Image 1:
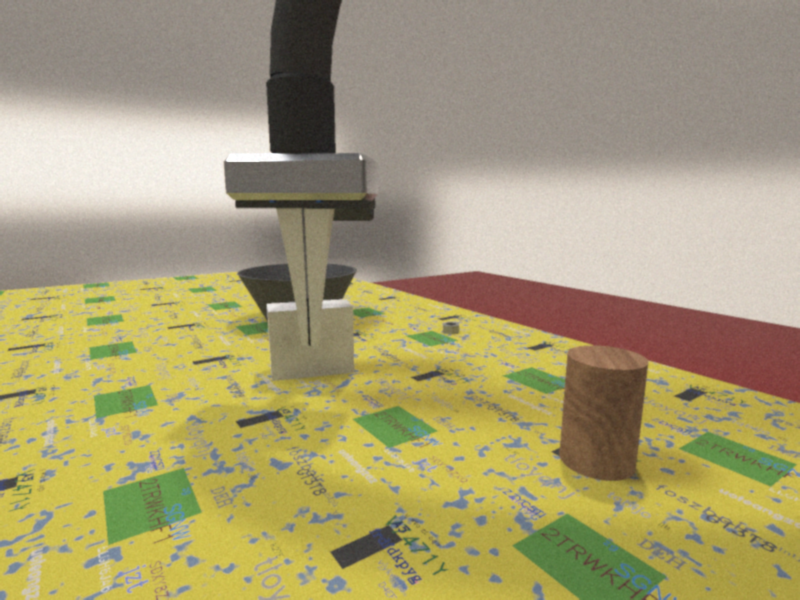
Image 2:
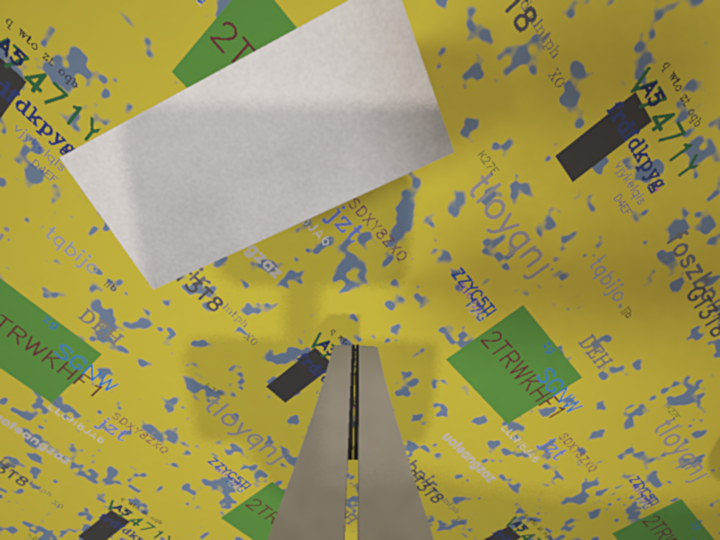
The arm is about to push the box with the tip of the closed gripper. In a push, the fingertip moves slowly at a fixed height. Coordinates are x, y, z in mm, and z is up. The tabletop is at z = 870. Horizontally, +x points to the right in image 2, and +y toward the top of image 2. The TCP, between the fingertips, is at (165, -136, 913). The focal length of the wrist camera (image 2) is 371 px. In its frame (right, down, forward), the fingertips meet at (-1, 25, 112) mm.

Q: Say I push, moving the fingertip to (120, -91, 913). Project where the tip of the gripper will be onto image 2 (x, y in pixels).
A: (178, 203)

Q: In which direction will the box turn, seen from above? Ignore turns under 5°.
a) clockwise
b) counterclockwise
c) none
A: a
